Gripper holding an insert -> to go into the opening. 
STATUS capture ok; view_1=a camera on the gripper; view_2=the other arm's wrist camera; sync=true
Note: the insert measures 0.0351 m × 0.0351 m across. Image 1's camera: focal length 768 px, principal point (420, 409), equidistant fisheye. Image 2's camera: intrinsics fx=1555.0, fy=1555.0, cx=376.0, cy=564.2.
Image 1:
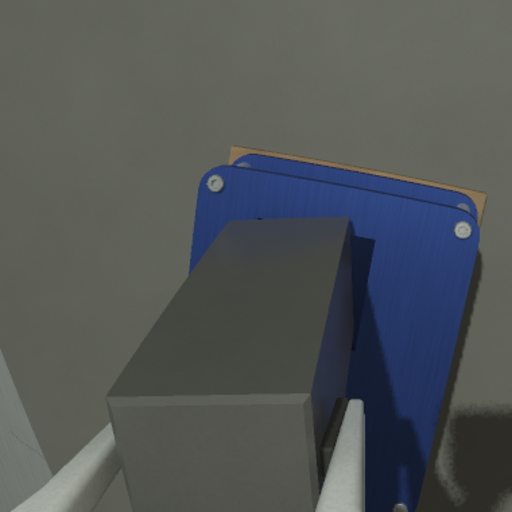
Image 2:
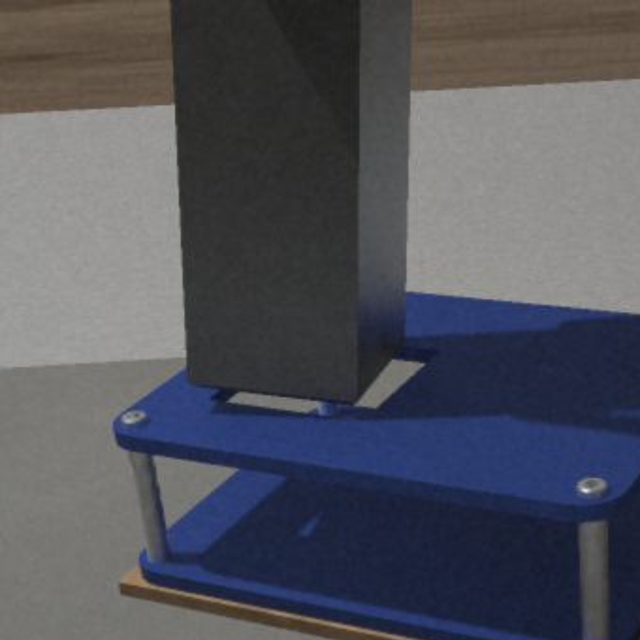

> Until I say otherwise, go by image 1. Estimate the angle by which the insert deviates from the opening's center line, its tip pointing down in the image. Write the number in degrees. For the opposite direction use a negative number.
-5
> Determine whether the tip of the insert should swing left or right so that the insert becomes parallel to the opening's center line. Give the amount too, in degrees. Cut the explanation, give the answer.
right, 4°
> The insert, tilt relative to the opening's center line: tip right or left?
left
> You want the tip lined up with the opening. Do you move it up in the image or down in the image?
down
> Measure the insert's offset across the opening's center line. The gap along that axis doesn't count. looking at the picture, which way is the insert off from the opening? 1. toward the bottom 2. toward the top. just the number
2
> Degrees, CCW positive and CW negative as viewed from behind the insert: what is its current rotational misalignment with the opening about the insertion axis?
11°
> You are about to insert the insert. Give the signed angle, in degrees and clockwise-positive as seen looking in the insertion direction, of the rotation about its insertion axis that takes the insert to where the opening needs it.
+11°
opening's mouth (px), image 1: (306, 285)
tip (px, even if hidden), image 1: (292, 274)
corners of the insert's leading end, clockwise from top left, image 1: (234, 223), (345, 219), (349, 323), (244, 325)
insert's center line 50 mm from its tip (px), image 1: (266, 345)
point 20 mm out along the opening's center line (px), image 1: (293, 304)
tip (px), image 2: (299, 368)
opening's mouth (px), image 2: (326, 374)
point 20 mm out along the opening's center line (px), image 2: (315, 282)
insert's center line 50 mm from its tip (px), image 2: (297, 120)
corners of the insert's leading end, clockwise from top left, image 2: (195, 386), (252, 334), (397, 350), (353, 405)
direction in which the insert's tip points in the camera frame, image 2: [-0.01, 0.89, 0.46]
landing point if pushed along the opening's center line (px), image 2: (301, 380)
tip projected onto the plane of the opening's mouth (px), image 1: (294, 271)
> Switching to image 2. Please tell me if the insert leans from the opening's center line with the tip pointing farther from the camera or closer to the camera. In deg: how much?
closer, 2°
